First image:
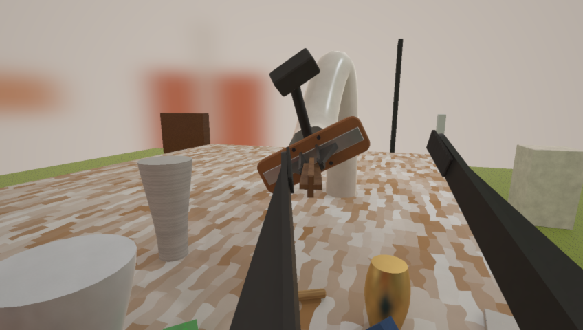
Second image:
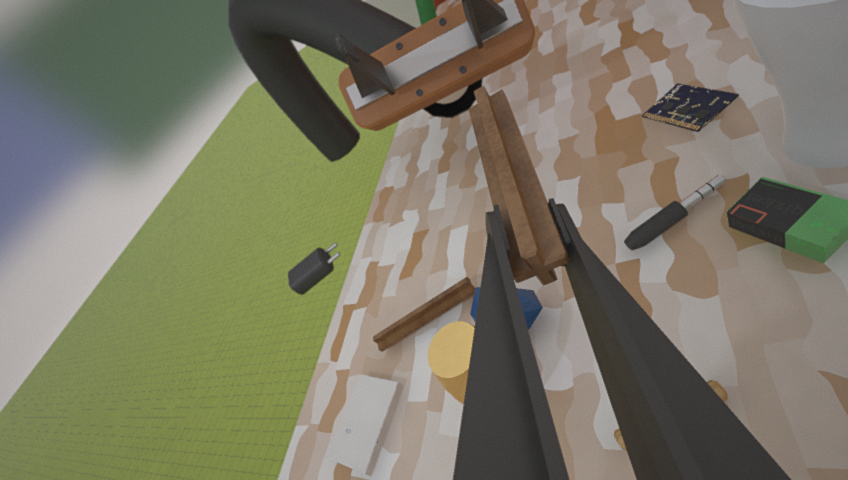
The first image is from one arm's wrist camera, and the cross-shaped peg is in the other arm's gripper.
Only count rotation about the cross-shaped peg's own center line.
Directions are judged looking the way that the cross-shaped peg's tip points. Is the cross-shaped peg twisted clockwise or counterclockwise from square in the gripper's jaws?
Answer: Counterclockwise
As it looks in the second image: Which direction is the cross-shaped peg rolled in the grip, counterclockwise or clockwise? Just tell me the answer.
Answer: Counterclockwise
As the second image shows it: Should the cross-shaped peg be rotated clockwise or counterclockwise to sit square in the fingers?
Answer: Clockwise
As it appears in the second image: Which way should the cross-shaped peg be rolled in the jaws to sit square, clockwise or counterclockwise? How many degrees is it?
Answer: 27.0° clockwise
